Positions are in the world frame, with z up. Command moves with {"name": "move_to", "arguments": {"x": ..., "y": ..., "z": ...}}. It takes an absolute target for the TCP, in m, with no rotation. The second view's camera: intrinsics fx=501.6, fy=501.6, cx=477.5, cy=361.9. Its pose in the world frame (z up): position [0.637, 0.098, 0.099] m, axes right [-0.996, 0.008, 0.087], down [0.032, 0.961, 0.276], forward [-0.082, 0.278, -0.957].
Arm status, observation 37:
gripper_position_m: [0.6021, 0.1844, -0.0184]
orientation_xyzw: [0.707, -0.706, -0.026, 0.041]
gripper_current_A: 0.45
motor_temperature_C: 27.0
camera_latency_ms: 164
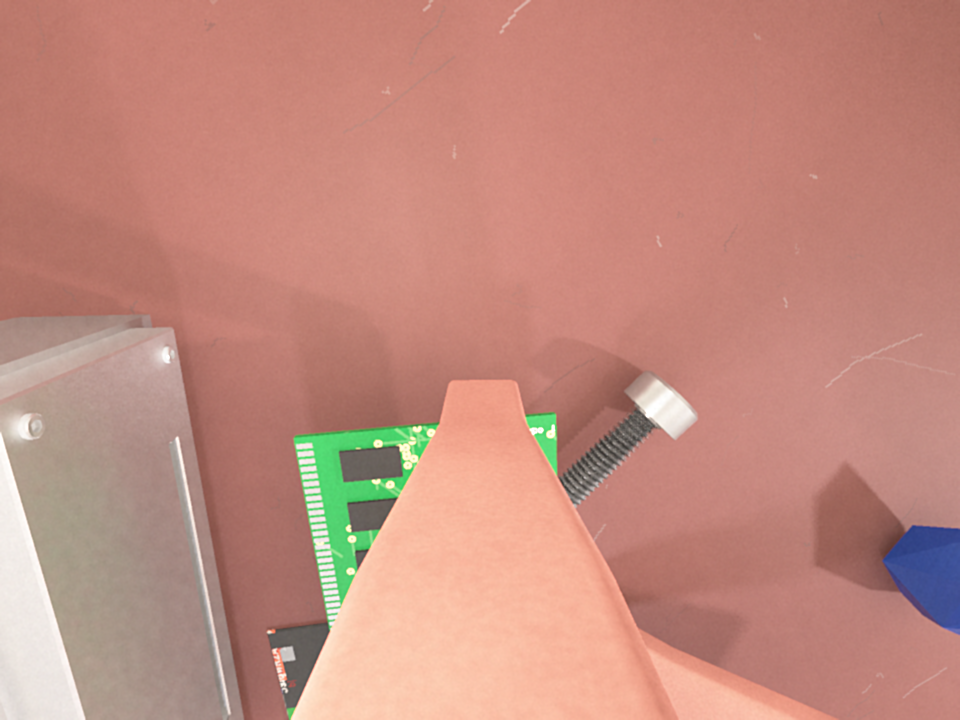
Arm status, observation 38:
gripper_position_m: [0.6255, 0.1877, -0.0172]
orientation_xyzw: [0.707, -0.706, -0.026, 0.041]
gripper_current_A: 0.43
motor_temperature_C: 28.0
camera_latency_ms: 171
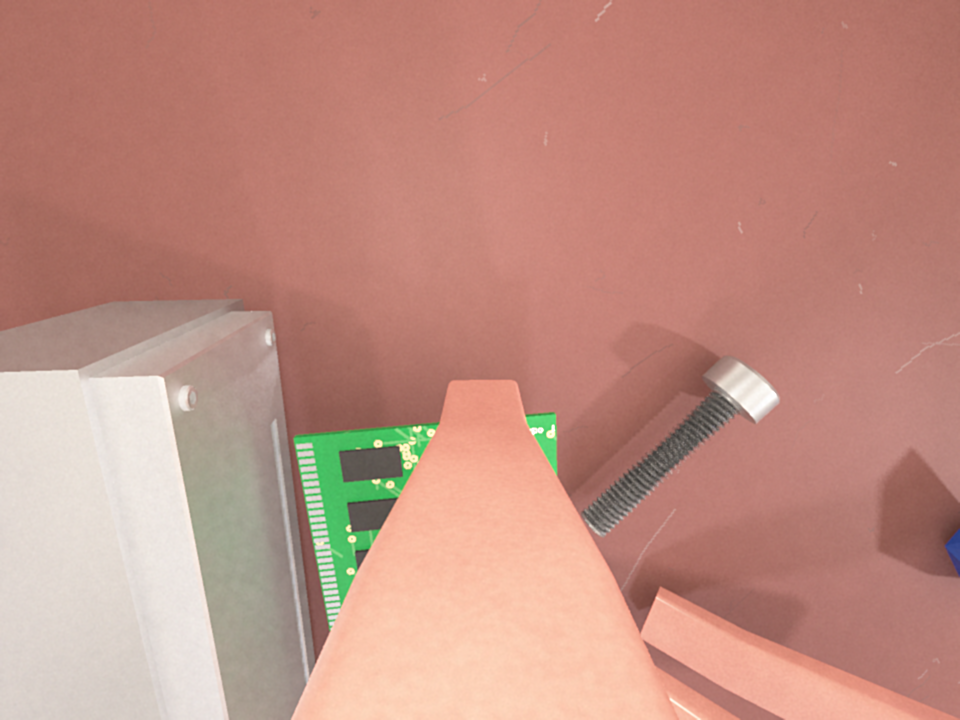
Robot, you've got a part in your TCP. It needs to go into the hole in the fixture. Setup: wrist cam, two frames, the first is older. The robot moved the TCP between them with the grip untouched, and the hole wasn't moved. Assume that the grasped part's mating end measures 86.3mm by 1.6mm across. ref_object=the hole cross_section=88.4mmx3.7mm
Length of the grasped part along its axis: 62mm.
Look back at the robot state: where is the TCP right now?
[0.6255, 0.1877, -0.0172]
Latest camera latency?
171 ms
